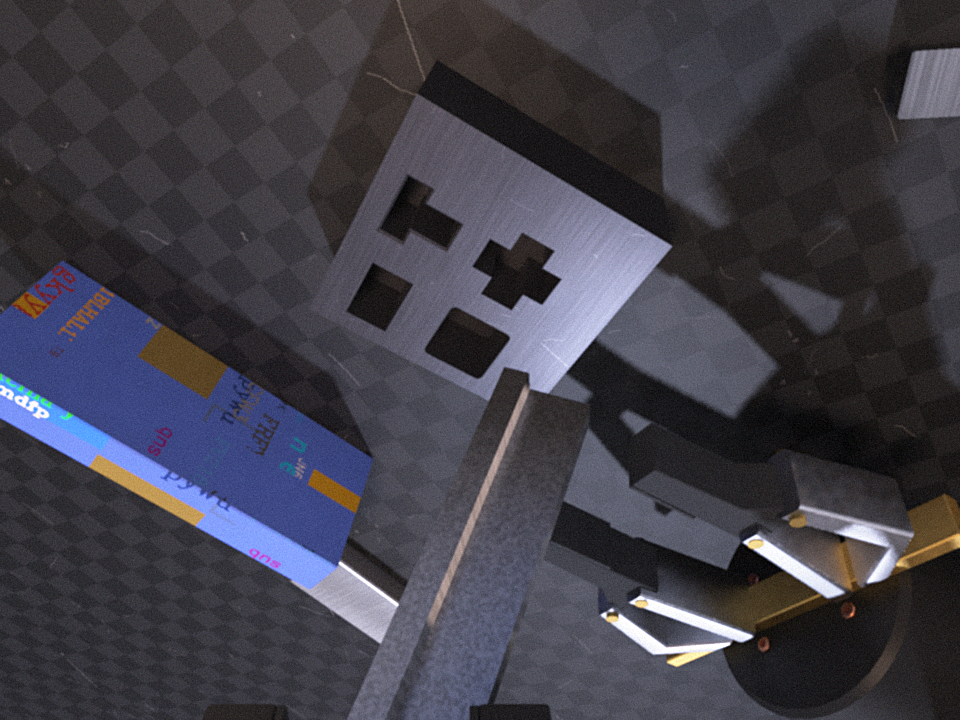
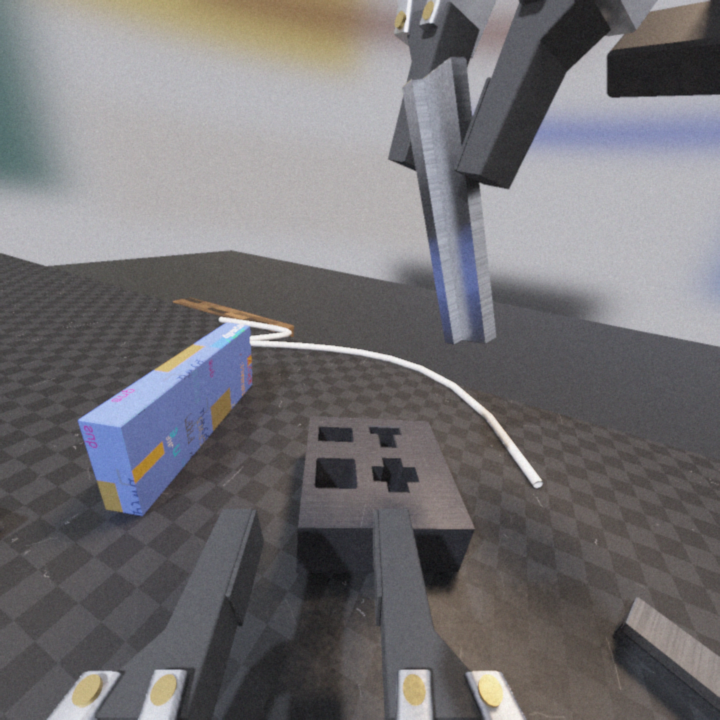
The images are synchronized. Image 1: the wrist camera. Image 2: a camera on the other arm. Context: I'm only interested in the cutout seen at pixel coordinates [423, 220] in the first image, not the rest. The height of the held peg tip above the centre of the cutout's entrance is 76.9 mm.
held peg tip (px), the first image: x=548, y=402
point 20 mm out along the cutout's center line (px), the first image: x=409, y=256
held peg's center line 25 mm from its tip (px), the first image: x=503, y=517
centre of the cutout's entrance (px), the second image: x=386, y=436
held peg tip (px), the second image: x=473, y=338
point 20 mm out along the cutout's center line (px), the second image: x=391, y=408
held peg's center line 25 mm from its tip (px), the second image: x=465, y=279
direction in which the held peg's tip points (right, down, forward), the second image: [0.25, 0.90, 0.36]
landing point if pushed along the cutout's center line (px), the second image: x=435, y=477
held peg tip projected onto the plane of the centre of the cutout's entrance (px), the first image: x=561, y=218
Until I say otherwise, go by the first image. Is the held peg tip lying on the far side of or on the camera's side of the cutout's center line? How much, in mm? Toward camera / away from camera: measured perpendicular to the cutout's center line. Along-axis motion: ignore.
10.6 mm to the camera's side
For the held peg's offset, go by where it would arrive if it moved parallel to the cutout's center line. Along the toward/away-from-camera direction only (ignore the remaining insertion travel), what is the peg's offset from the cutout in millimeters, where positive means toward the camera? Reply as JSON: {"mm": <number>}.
{"mm": 10.6}
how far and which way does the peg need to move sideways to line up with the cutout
36.5 mm left
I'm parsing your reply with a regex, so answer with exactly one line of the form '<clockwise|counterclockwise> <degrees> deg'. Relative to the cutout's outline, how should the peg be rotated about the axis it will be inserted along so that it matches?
clockwise 30 deg
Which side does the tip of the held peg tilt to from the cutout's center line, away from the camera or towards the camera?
towards
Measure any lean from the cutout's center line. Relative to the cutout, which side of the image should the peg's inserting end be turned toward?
Left
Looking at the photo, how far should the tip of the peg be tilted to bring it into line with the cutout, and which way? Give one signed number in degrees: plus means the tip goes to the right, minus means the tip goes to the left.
-11°
